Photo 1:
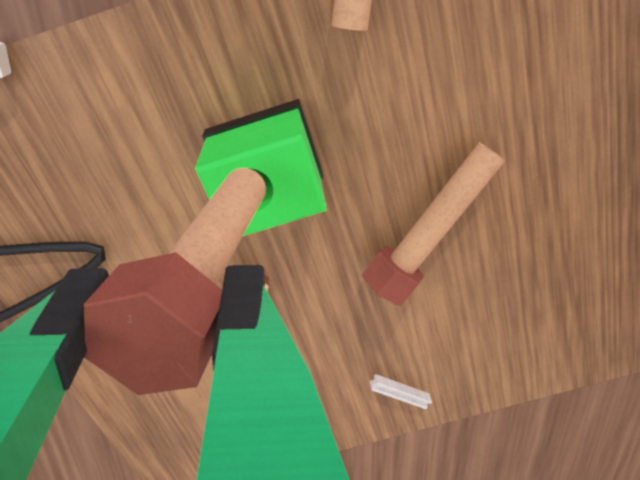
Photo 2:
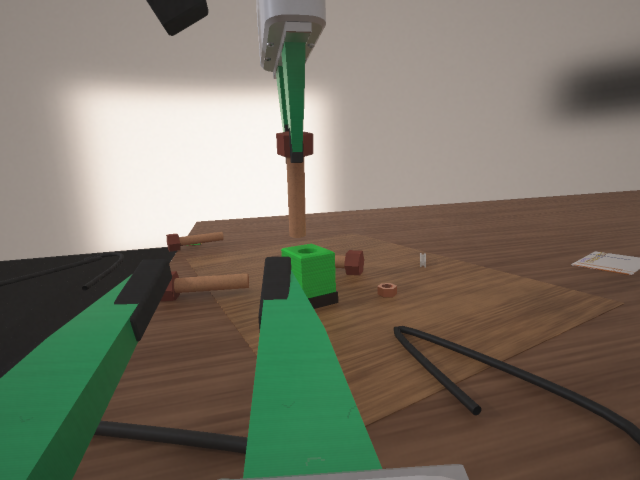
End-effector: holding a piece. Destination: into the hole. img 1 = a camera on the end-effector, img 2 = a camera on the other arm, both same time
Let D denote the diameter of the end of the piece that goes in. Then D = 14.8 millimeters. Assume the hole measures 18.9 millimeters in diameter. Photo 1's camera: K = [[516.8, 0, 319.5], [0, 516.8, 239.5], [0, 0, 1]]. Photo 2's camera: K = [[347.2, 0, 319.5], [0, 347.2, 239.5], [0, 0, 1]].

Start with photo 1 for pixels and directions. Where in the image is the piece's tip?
[245, 187]
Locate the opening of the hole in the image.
[249, 190]
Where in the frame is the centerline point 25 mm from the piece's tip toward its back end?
[225, 218]
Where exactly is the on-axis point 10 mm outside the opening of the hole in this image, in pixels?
[248, 201]
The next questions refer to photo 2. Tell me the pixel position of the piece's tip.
[297, 234]
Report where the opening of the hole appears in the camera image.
[307, 250]
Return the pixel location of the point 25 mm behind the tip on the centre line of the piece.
[296, 207]
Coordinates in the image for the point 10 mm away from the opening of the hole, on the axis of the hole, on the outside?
[307, 240]
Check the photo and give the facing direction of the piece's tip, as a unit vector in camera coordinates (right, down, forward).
[0.00, 0.92, 0.40]
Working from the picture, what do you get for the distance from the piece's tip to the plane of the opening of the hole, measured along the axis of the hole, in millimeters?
15.5
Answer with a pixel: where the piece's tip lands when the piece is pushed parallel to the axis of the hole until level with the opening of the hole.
[298, 251]
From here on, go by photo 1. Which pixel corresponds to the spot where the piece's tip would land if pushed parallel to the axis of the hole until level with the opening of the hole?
[247, 171]
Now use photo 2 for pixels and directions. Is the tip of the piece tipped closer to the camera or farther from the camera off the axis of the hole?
farther
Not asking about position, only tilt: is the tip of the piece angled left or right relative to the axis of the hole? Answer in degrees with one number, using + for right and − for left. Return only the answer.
-1
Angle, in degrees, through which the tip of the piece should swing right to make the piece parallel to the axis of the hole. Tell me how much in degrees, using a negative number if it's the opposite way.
1
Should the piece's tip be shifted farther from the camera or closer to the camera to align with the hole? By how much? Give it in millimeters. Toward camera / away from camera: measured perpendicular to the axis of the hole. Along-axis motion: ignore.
1.4 mm farther
